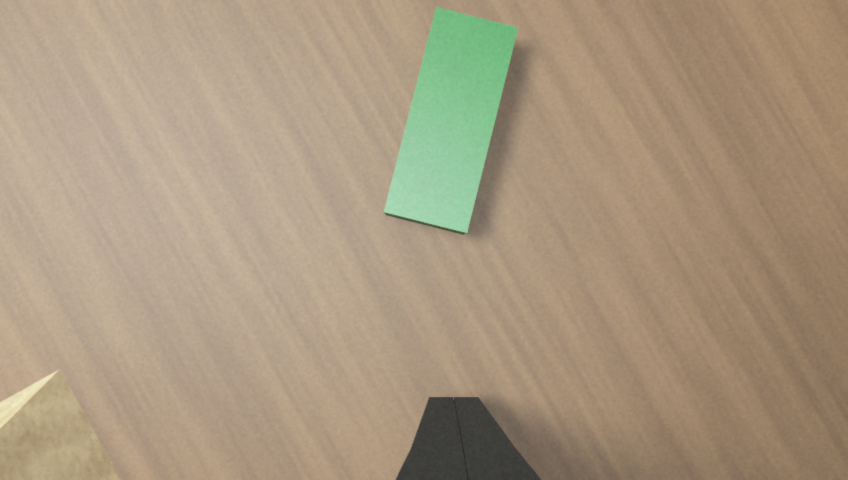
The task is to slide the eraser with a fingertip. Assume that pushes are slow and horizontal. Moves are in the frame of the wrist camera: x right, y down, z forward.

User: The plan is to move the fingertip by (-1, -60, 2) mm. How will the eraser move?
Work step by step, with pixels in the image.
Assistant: The push goes from (453, 411) to (450, 186).
In the image, it goes mostly up.
The center of mass is at (450, 124).
The push's line passes through the center of mass.
Pushing up, through the center of mass, slides it with almost no turn.
Answer: It slides along with almost no turn.
